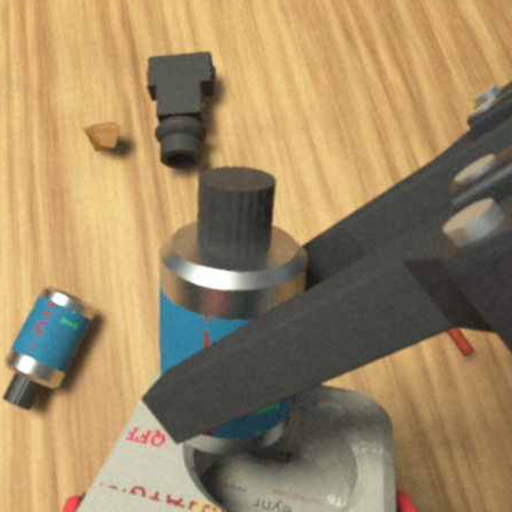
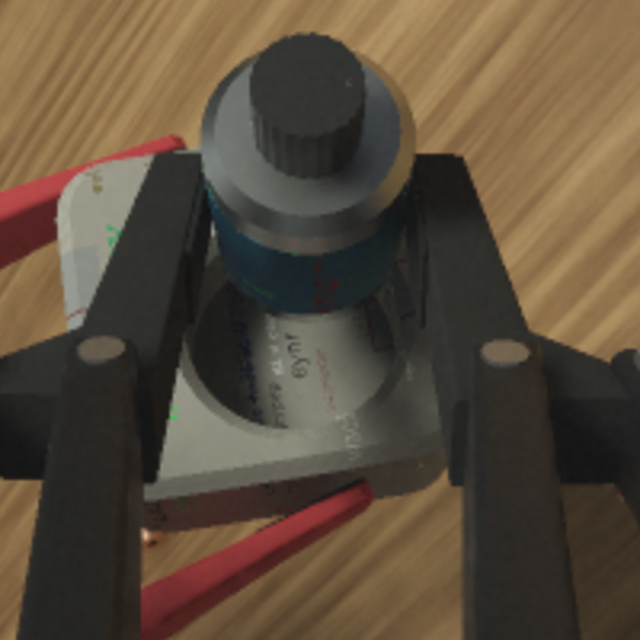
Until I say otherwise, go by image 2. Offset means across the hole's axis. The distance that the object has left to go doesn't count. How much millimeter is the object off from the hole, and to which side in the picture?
3 mm to the right
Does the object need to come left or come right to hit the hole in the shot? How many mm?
Left, 3 mm
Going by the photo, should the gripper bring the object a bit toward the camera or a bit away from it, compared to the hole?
A bit toward the camera, 12 mm.
